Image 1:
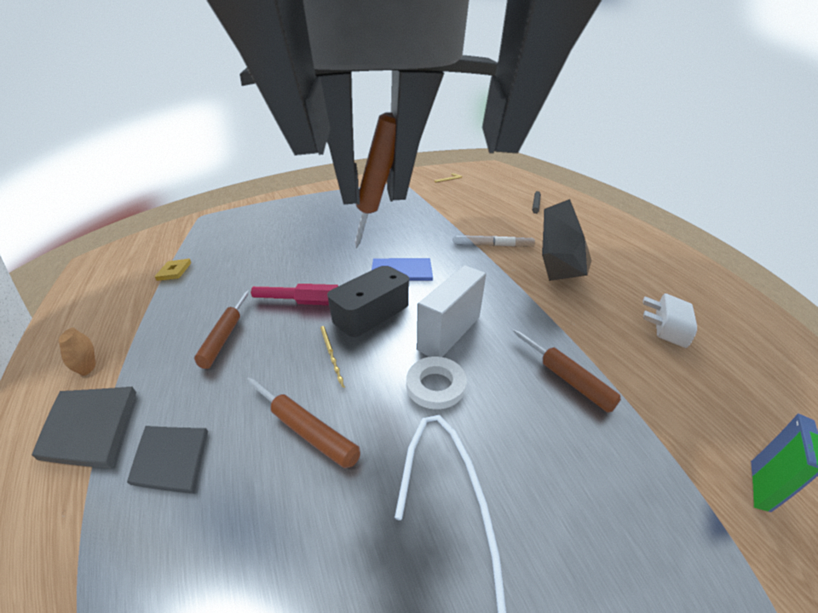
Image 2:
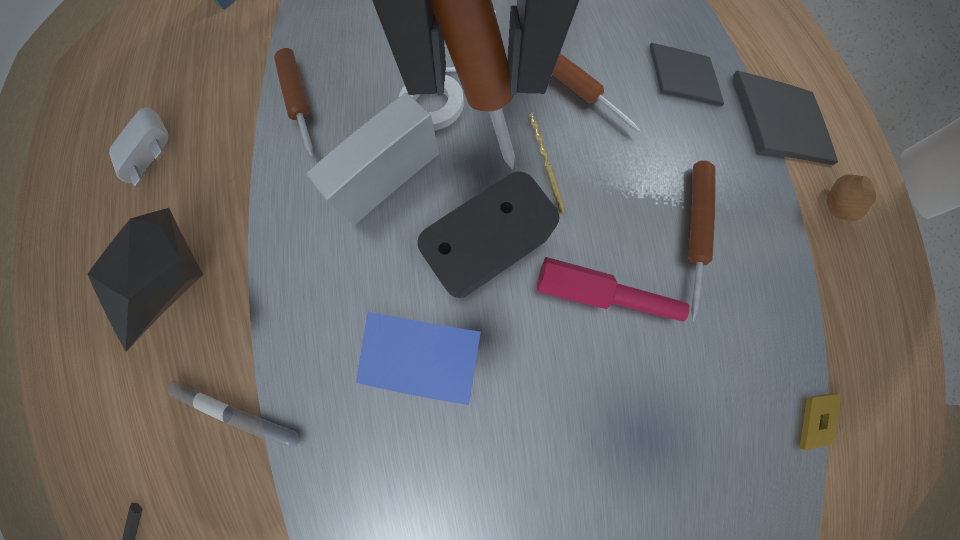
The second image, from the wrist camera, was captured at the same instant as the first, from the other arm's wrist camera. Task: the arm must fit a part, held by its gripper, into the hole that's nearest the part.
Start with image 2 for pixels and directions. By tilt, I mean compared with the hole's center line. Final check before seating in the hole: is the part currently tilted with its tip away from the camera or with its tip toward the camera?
It is tilted with its tip 12° toward the camera.

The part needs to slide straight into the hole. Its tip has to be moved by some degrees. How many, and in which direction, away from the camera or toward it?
12 degrees, away from the camera.

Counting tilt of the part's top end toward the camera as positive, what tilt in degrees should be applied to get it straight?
12°

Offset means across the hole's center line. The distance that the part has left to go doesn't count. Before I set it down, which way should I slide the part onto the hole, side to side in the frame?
Right

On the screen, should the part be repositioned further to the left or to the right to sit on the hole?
It should be repositioned further to the right.

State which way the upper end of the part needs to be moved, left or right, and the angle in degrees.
Right, 17 degrees

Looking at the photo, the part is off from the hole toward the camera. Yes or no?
No

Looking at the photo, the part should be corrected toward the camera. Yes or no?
Yes
